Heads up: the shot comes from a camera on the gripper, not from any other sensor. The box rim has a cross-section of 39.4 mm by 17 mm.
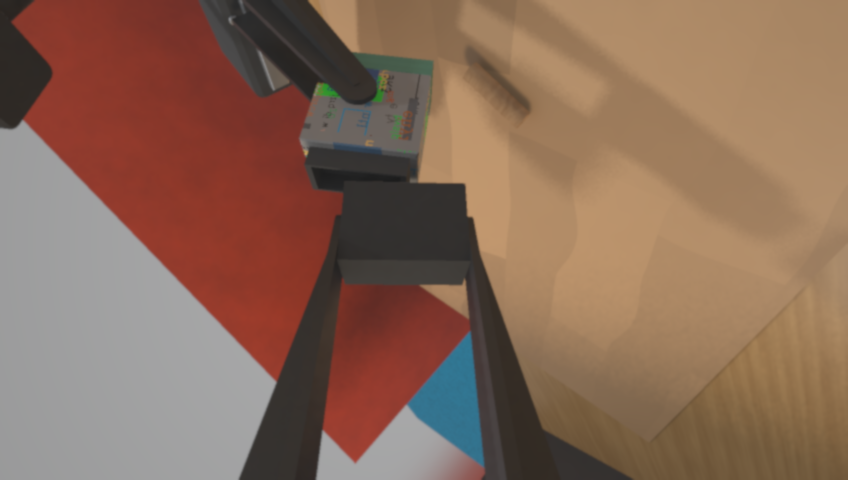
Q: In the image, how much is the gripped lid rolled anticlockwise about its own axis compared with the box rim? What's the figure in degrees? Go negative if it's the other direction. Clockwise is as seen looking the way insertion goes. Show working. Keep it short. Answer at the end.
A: Across its leading end, its midline runs from [347, 197] to [461, 199]
Matched to the box rim, that would run from [347, 197] to [461, 198]
So it's rolled about 1° clockwise
Answer: -1

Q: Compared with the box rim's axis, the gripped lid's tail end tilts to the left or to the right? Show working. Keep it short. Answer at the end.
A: Leading end at [405, 198]
30 mm back along its center line: [404, 268]
If it were straight, that would be at [393, 267]
The difference has a component of 10.5 px to the right
At about 2.77 px/mm, that's 10.5 / 2.77 = 3.8 mm
Its tail end leans asin(3.8 / 30) = 7° that way, so its leading end points to the left
Answer: right

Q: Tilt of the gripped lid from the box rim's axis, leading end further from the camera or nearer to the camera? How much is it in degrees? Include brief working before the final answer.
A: If it were straight, the gripped lid would be seen about 58° from end-on
It's seen about 57° from end-on
Its tail end leans 58 - 57 = 1° nearer to the camera, so its leading end points further from the camera
Answer: further, 1°

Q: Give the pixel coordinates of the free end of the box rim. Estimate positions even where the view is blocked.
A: [357, 183]

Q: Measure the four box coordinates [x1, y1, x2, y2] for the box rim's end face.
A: [303, 164, 406, 200]

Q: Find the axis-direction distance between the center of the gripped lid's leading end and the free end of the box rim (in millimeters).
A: 3.8 mm

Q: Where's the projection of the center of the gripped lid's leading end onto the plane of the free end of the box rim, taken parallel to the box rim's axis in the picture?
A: [406, 190]

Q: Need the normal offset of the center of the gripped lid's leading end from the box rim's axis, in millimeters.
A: 19.6 mm

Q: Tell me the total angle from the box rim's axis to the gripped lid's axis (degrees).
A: 7°
